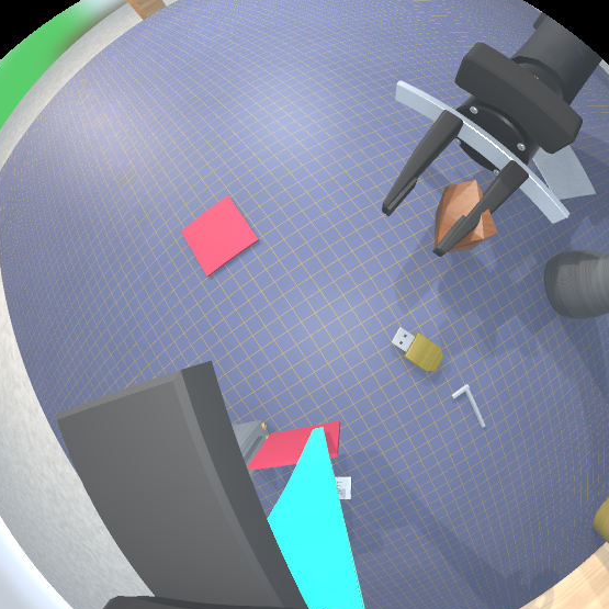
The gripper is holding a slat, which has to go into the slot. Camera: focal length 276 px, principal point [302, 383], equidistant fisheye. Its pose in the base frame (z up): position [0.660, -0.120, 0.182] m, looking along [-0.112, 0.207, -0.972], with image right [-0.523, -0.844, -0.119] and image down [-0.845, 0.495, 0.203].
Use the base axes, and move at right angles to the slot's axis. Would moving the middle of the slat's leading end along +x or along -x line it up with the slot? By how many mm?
-x, 0.3 mm

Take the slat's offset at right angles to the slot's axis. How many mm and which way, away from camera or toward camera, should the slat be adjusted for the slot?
7.4 mm away from the camera.

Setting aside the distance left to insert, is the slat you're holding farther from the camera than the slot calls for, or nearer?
Nearer

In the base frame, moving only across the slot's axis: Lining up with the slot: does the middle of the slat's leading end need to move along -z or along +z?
-z

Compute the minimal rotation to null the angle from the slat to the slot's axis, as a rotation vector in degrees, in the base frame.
[2, -1, 0]

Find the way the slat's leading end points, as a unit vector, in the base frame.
[0.29, 0.96, -0.04]

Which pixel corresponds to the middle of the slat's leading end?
[260, 450]

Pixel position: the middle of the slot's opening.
[253, 446]

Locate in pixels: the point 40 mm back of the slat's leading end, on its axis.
[327, 438]

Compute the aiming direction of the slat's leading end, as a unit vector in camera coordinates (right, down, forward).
[-0.95, 0.22, 0.20]

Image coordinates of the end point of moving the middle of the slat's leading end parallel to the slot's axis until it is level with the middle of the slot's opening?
[250, 451]

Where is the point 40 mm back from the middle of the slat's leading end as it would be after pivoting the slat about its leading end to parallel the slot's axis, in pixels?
[327, 437]
